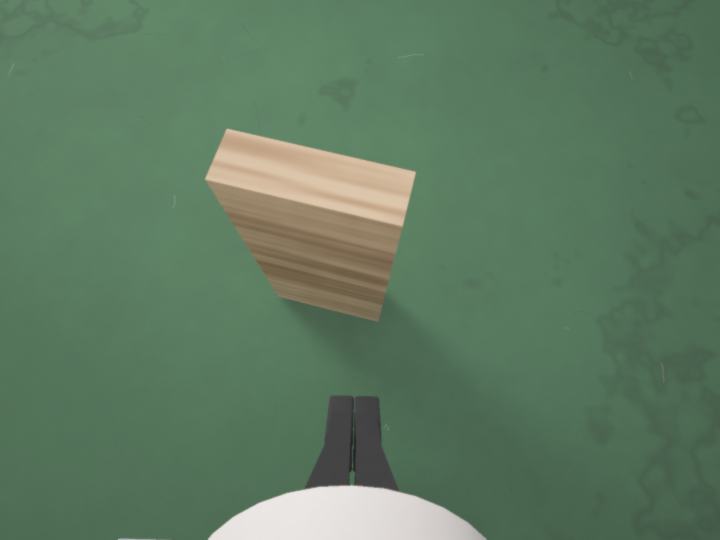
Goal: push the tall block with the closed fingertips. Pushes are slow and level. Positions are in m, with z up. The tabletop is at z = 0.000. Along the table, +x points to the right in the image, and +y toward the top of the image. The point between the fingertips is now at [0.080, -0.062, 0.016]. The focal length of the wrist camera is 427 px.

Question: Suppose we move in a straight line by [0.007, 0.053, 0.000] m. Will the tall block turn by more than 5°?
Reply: Yes.
